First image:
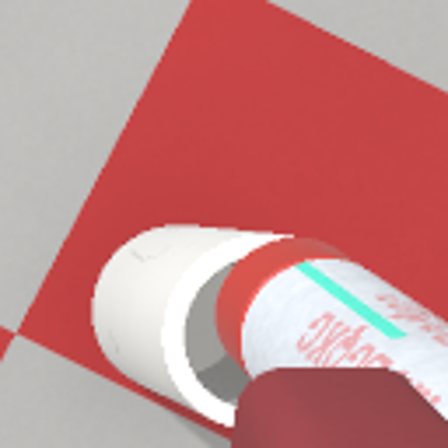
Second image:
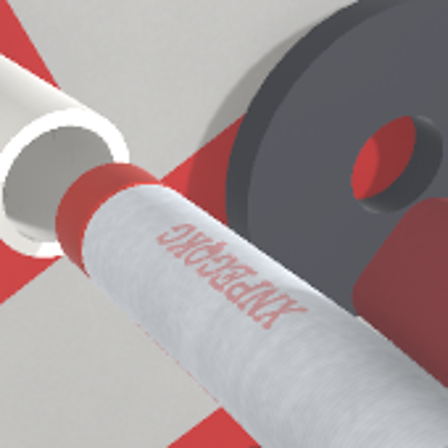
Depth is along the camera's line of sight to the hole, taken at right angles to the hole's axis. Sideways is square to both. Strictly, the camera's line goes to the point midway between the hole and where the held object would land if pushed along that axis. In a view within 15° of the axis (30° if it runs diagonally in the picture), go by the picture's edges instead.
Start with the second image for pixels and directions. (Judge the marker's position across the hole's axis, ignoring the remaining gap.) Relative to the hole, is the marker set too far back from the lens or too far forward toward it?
Too far back from the lens, 2.5 mm.
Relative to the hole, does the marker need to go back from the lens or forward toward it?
Forward toward the lens, 2.5 mm.
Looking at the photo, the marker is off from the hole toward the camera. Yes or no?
No
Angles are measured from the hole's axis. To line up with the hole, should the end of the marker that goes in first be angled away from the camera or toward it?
toward
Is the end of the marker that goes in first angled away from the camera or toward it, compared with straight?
away
